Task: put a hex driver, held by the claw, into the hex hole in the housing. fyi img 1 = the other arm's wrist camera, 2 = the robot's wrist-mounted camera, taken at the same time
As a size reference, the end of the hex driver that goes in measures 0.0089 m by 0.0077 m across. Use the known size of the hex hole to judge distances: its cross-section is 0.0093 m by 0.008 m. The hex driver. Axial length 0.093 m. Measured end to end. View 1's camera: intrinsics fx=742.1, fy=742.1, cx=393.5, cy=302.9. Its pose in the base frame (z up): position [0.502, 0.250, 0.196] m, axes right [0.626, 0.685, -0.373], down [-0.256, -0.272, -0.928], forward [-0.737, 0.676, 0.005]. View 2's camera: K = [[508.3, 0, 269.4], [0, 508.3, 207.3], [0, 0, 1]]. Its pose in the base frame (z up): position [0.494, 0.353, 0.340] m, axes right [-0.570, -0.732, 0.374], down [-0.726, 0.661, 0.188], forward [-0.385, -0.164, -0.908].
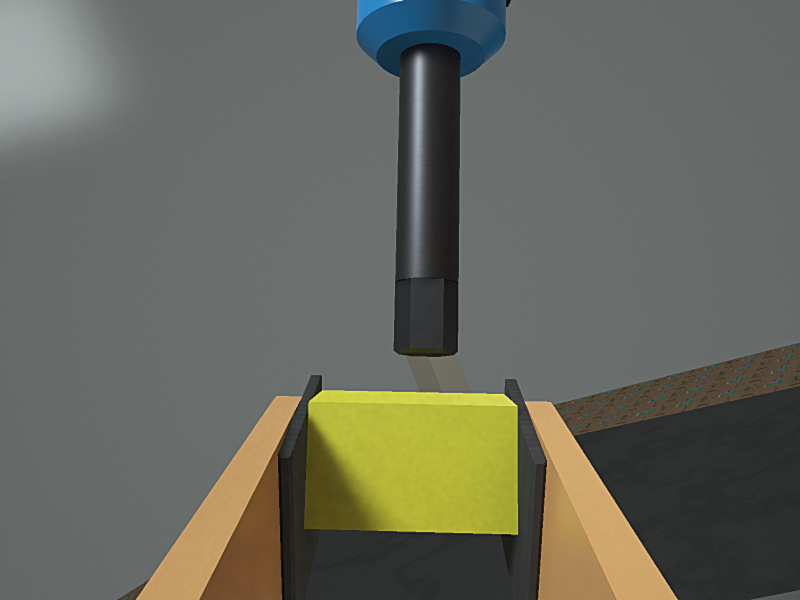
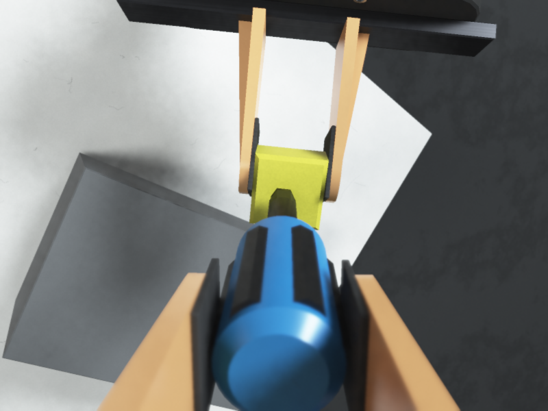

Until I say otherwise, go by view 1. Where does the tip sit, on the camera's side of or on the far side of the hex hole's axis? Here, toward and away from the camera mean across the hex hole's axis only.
camera's side

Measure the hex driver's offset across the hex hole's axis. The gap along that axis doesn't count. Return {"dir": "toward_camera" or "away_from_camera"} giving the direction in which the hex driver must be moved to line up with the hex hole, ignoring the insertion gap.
{"dir": "away_from_camera"}

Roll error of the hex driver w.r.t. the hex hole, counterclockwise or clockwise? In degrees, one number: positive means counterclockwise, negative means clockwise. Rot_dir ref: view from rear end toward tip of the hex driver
0
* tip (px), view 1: (425,354)
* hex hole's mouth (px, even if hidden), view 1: (424,395)
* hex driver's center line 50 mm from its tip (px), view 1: (431,16)
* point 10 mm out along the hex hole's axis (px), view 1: (425,323)
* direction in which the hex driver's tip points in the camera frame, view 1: [-0.02, 0.99, -0.15]
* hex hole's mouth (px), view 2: (282,199)
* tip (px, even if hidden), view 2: (282,201)
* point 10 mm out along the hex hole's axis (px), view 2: (282,209)
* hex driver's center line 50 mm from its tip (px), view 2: (281,264)
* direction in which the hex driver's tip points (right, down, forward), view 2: [0.03, -0.31, 0.95]
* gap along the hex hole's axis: 5.5 mm
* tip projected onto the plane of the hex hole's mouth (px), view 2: (282,196)
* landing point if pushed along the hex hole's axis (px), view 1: (425,395)
